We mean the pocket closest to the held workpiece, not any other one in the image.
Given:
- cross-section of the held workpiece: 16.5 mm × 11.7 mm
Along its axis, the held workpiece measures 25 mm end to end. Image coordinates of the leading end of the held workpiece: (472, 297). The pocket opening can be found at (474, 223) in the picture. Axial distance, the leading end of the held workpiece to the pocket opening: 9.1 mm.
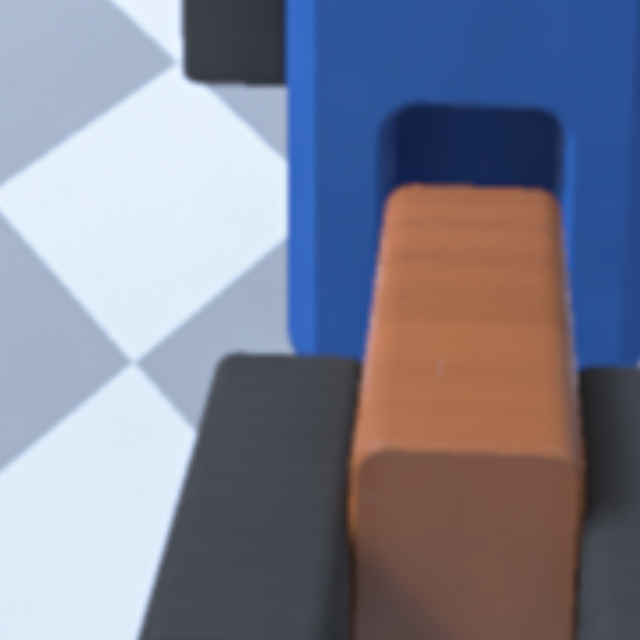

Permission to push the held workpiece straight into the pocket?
Yes. It's lined up and straight, so slide it straight in.

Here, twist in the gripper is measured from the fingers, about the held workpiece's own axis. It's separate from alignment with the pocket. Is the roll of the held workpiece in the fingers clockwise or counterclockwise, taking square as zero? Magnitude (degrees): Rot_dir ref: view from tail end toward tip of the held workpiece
0°
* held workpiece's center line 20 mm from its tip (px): (466, 518)
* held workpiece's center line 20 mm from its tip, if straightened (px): (466, 518)
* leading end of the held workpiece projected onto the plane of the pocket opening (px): (474, 223)
